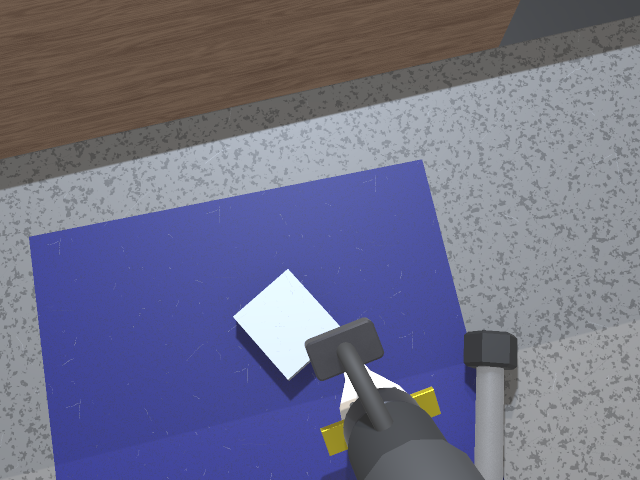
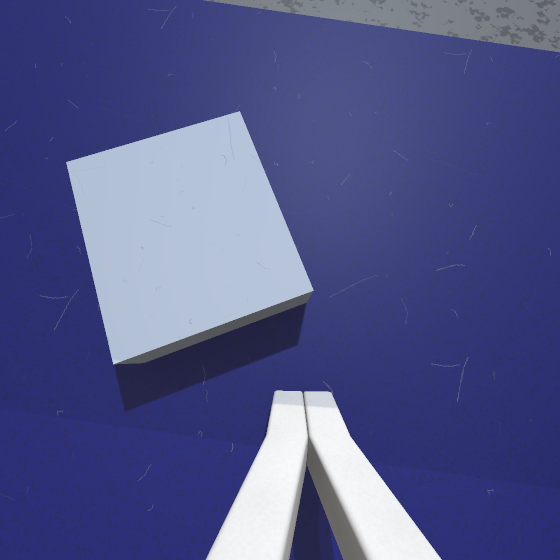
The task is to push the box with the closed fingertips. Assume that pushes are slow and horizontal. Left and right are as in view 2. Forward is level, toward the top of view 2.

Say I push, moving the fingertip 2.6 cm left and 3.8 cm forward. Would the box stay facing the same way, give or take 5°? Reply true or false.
true

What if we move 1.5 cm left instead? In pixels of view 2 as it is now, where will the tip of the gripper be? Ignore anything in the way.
(257, 406)

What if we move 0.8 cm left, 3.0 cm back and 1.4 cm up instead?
(281, 530)

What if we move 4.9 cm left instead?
(159, 406)

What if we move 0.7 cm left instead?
(281, 406)
